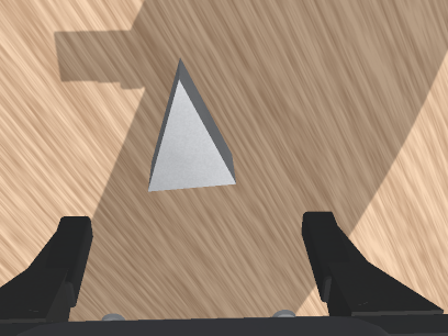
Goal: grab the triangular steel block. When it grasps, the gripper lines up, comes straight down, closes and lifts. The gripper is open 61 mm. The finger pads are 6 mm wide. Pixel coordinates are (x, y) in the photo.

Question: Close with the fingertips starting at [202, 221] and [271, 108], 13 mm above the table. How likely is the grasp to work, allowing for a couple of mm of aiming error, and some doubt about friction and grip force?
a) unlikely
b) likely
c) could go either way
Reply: c
